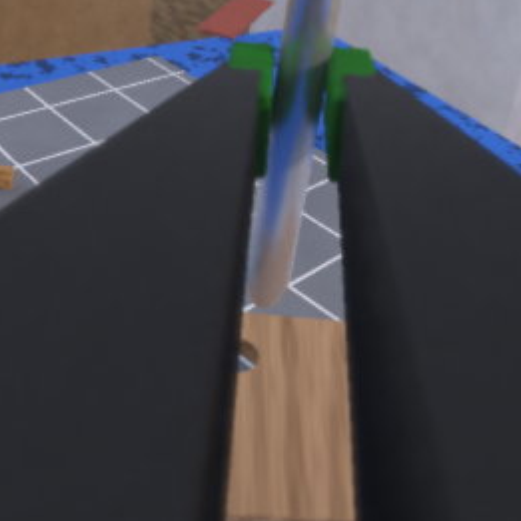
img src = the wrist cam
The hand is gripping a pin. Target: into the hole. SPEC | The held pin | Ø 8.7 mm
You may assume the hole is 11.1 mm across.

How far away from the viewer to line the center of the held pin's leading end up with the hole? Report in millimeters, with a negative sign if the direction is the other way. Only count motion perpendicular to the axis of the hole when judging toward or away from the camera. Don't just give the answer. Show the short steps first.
Tip at [263, 300], hole at [233, 354]
Gap along the axis ≈ 19.5 mm
Pushed straight in, it lands at [251, 368]
Its miss has a component of 11.2 px toward the viewer
Scale that way ≈ 3.24 px/mm
Offset = 11.2 / 3.24 = 3.5 mm
=> 3.5
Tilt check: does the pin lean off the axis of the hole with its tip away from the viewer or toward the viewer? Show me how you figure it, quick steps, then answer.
Tip at [263, 300]
50 mm back along its center line: [303, 62]
If it were straight, that would be at [304, 69]
The difference has a component of 6.4 px away from the viewer
At about 2.33 px/mm, that's 6.4 / 2.33 = 2.7 mm
Its rear end leans asin(2.7 / 50) = 3° that way, so its tip points toward the viewer
=> toward
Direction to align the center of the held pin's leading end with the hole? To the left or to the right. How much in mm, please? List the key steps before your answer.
Tip at [263, 300], hole at [233, 354]
Gap along the axis ≈ 19.5 mm
Pushed straight in, it lands at [251, 368]
Its miss has a component of 20.1 px to the right
Scale that way ≈ 4.74 px/mm
Offset = 20.1 / 4.74 = 4.2 mm
=> left, 4.2 mm
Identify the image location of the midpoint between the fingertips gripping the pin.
[299, 83]
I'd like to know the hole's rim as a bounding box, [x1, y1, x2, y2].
[207, 336, 258, 372]
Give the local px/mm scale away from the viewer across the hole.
3.2
